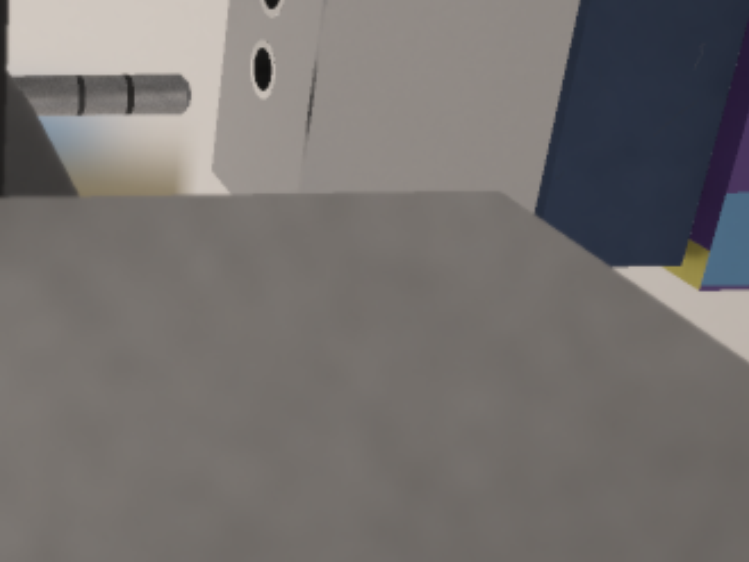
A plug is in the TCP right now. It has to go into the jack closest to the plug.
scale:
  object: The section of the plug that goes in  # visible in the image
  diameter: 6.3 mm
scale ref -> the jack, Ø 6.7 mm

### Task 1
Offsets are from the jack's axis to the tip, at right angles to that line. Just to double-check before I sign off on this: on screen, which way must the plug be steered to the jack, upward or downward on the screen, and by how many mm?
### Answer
Upward, 3.7 mm

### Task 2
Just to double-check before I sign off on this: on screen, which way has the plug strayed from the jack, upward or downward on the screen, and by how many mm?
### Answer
Downward, 3.7 mm

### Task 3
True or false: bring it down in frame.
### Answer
False

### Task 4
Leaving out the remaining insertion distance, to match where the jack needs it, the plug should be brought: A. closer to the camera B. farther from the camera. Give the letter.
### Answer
A

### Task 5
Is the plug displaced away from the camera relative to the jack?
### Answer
Yes
